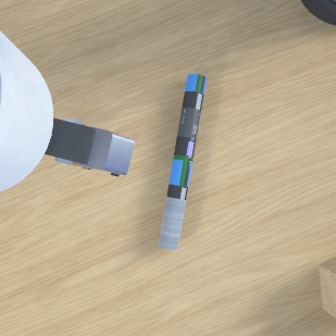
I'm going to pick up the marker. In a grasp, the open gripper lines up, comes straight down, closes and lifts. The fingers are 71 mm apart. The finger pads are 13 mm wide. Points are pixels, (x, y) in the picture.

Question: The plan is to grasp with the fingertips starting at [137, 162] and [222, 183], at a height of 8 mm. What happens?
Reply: It's held firmly, and lifts cleanly.
